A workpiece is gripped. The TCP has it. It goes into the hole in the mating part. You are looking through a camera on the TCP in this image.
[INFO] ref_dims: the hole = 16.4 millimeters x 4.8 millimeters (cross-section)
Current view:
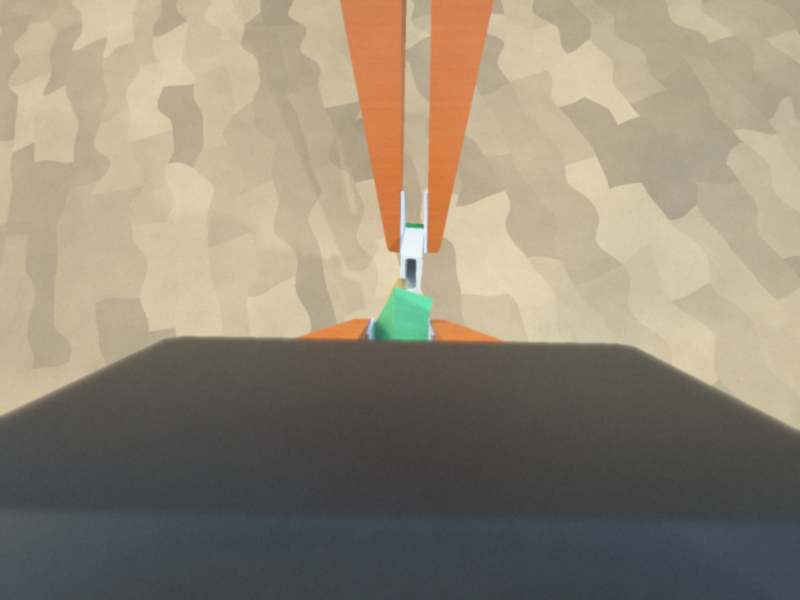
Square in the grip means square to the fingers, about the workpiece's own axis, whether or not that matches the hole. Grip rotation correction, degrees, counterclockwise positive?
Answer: +22°
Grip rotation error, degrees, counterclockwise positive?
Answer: -22°
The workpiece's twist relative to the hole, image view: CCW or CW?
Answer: CW
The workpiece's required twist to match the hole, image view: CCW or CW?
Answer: CCW
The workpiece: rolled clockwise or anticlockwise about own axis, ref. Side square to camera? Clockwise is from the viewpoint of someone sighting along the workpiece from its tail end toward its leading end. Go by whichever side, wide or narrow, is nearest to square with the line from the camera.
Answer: clockwise
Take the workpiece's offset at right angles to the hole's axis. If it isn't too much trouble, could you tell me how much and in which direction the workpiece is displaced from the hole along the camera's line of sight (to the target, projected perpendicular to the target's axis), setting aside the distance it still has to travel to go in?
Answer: 4.4 mm away from the camera
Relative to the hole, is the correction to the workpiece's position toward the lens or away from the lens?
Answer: Toward the lens
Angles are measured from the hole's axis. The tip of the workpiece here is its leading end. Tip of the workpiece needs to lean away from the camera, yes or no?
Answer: Yes
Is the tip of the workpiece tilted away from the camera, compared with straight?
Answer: No
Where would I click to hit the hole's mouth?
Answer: [410, 274]
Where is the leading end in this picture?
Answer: [396, 290]
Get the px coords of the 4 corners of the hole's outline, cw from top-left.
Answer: [405, 258], [416, 259], [415, 289], [404, 289]
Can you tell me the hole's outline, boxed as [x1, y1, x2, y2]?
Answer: [404, 258, 416, 289]
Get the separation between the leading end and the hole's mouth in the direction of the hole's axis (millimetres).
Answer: 6.7 mm
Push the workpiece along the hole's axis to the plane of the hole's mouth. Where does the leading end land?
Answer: [397, 281]
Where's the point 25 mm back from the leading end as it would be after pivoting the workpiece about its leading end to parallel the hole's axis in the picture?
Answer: [389, 331]
